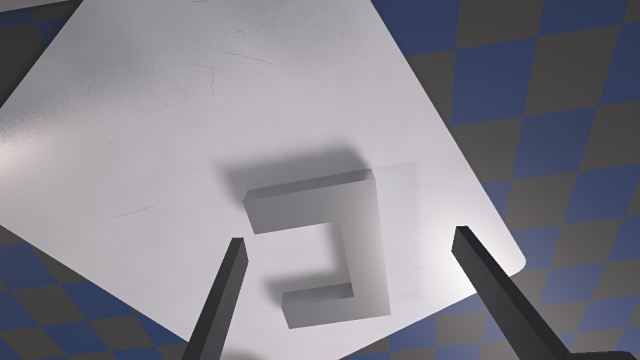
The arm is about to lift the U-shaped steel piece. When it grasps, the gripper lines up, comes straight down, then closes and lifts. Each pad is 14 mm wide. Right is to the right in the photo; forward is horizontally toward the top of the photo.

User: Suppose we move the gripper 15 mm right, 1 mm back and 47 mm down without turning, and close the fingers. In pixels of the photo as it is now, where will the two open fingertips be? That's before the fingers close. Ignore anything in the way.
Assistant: [290, 196] and [443, 188]

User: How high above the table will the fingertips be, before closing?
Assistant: 9 mm

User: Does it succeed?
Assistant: No.

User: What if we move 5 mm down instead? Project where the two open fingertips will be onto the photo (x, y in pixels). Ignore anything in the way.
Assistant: [248, 241] and [447, 230]

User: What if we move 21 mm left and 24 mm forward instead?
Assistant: [188, 201] and [413, 190]
